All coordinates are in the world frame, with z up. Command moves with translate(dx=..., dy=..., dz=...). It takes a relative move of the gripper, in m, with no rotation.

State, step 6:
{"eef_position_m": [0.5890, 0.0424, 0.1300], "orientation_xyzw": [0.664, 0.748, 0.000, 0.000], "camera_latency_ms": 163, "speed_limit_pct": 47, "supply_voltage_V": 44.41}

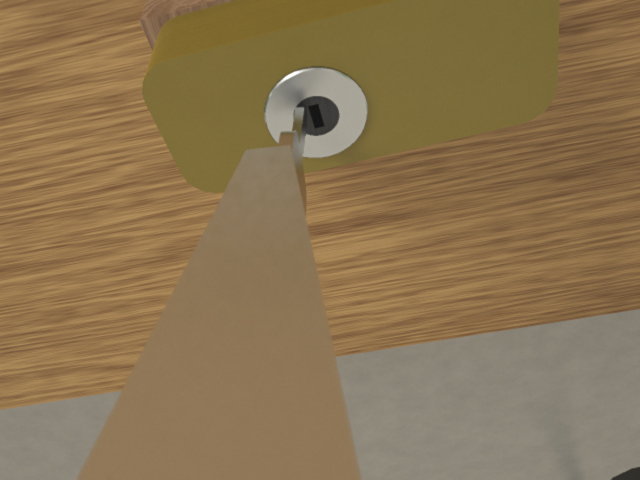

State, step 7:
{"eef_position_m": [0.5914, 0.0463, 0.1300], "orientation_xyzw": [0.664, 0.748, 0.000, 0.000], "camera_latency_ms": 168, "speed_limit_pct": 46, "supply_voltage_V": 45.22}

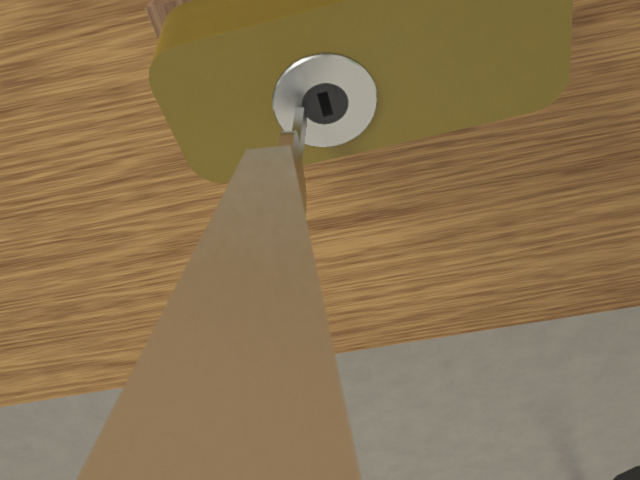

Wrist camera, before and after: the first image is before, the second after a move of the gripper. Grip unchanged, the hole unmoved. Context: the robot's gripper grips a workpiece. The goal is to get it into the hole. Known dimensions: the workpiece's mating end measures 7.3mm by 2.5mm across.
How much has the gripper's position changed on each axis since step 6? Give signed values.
[0.0024, 0.0039, 0.0000]

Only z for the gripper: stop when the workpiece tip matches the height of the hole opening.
translate(dx=0.0000, dy=0.0000, dz=-0.0014)
